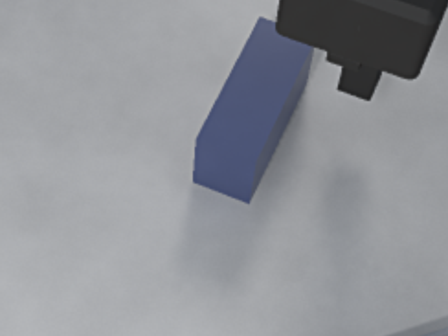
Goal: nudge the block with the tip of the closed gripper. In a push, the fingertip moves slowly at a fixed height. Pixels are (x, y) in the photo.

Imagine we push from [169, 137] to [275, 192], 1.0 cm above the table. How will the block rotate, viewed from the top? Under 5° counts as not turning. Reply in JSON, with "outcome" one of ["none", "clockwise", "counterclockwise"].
{"outcome": "counterclockwise"}
